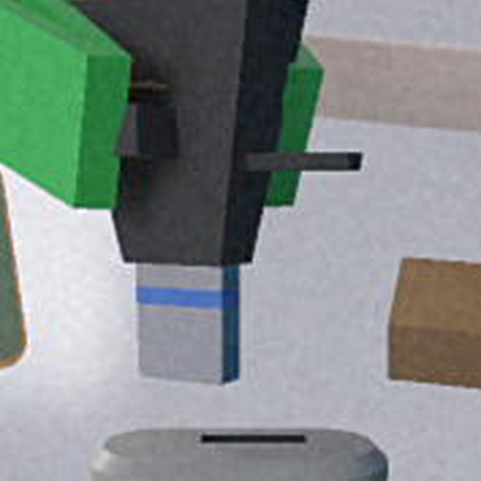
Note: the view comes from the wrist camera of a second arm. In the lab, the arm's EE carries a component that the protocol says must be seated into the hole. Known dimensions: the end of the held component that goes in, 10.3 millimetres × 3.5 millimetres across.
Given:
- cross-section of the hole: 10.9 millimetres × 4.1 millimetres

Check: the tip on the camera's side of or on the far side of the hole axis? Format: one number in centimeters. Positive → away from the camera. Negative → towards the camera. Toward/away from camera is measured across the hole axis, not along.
0.3

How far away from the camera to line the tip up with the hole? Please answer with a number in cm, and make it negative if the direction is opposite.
-0.3

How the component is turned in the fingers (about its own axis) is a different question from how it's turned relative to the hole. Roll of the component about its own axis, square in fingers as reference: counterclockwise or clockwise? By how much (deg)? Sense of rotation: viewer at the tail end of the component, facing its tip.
28° counterclockwise

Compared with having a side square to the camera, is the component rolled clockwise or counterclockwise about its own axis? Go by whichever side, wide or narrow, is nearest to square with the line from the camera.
clockwise

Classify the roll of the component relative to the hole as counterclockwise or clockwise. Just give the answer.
clockwise

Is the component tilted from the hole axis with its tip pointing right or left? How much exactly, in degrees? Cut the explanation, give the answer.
0°
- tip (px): (189, 378)
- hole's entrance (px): (253, 438)
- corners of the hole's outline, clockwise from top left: (201, 434), (305, 434), (307, 443), (200, 443)
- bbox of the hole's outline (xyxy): [200, 434, 307, 443]
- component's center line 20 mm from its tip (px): (185, 170)
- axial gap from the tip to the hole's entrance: 0.6 cm
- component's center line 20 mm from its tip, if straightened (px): (185, 170)
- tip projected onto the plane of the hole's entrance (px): (189, 432)
